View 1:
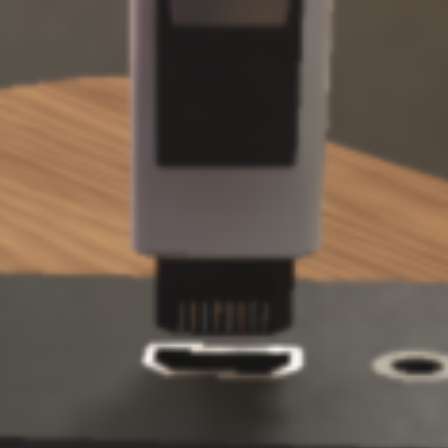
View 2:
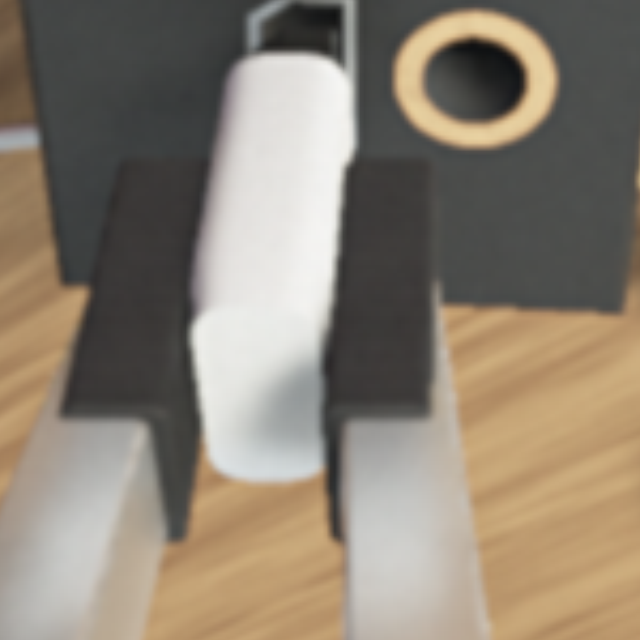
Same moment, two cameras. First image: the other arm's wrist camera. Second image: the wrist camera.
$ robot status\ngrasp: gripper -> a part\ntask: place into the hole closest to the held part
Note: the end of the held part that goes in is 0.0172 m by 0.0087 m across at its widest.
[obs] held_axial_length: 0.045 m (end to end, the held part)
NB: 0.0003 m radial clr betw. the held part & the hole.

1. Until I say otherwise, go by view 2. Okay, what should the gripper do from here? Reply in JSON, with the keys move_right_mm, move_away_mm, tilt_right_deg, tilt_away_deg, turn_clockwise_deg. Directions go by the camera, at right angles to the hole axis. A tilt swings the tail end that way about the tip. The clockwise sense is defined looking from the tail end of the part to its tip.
{"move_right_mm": -0.1, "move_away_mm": 0.0, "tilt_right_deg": -2, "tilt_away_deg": 0, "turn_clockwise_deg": 2}
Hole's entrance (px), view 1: (222, 361)
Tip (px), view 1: (223, 326)
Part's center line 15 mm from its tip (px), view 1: (226, 200)
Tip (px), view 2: (299, 95)
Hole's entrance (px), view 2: (302, 72)
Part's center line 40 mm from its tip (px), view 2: (267, 355)
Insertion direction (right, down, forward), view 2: [0.04, -0.65, 0.76]
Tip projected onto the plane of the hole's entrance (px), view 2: (303, 72)
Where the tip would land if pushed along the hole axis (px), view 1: (222, 361)
